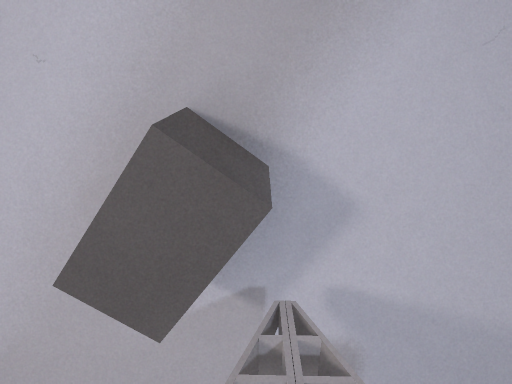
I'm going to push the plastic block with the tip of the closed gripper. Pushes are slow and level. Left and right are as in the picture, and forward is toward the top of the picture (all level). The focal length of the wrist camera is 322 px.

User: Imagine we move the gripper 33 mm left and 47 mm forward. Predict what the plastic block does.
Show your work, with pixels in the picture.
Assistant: The push goes from (284, 312) to (184, 191).
In the picture, it goes mostly up.
The center of mass is at (174, 218). Projected to the push's height, it's at (169, 225).
The push's line passes right of the center of mass.
Pushing up, right of the center of mass, turns it counterclockwise.
Answer: It slides, and turns counterclockwise by about 35° (seen from above).

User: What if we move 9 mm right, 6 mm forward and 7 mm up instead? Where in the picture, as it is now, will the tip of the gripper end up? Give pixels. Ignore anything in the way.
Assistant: (313, 313)
